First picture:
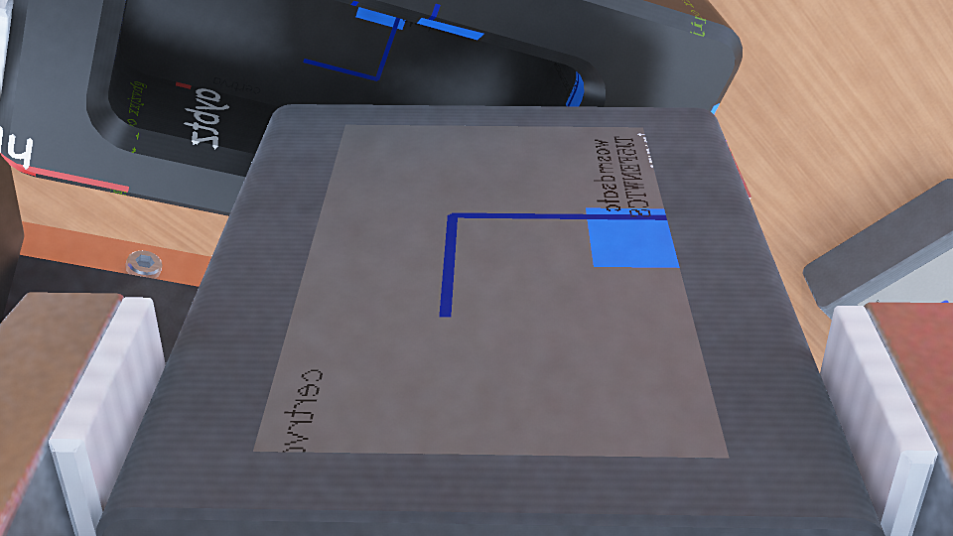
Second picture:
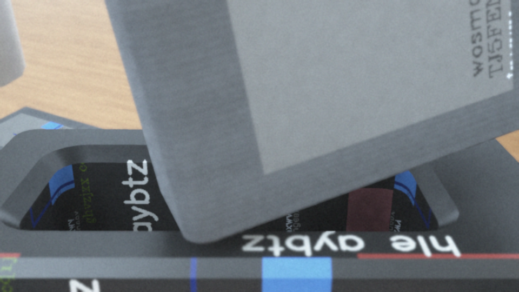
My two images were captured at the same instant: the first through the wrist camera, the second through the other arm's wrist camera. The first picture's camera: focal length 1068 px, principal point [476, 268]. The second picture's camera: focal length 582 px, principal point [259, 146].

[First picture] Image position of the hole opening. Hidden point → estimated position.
[356, 104]

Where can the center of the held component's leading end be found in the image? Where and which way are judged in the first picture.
[493, 178]

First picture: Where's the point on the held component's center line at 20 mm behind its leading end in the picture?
[492, 289]

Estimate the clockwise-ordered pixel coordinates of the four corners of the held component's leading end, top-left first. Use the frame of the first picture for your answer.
[272, 106], [716, 110], [698, 246], [287, 242]

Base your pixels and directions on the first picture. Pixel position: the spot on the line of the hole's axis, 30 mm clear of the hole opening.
[386, 290]

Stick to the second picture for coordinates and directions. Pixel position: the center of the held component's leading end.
[360, 149]

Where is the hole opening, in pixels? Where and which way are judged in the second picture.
[231, 181]

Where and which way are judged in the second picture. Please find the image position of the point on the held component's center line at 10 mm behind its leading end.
[348, 64]

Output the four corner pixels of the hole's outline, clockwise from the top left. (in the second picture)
[60, 150], [407, 151], [449, 222], [6, 221]

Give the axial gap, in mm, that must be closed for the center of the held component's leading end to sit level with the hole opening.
5.0 mm

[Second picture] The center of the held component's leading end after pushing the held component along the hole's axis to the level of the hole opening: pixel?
[357, 189]

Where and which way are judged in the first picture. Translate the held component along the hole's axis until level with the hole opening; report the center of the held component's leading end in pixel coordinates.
[484, 153]

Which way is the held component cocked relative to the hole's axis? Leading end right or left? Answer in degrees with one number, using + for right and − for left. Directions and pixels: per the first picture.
9

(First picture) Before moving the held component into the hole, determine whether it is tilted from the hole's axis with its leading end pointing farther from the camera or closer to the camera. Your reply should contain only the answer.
farther

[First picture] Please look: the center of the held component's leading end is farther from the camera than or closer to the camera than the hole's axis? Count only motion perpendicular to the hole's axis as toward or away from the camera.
farther

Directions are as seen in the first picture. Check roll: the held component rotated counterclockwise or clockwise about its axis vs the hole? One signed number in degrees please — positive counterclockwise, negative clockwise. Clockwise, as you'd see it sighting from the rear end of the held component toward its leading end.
20

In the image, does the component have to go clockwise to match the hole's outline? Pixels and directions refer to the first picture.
Yes.

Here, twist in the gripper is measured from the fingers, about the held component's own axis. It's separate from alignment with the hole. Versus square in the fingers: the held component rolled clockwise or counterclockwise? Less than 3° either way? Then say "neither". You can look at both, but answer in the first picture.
neither

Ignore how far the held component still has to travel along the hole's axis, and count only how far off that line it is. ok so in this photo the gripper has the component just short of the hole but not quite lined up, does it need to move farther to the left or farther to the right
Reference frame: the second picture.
farther to the left

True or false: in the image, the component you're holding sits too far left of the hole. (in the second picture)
False
